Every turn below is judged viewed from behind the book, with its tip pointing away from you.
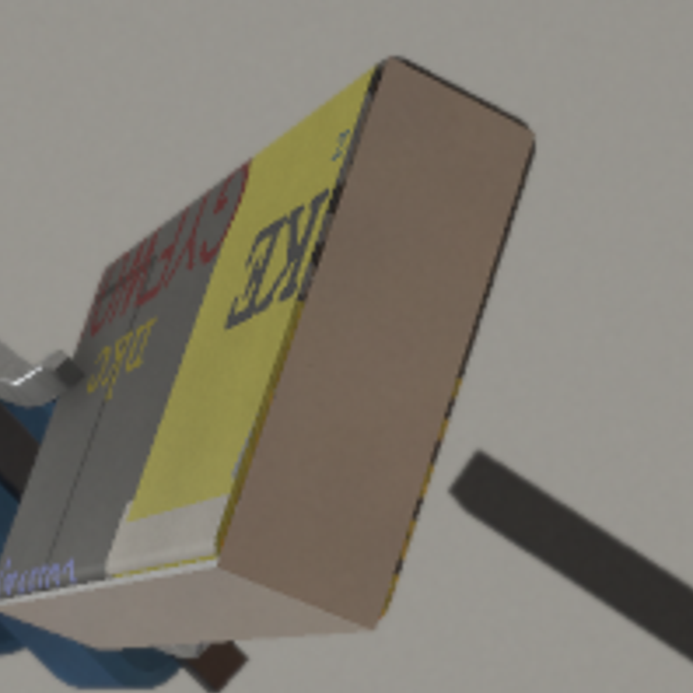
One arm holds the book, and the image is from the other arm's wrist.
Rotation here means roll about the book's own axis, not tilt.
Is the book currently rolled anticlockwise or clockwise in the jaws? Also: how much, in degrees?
clockwise, 23.9 degrees
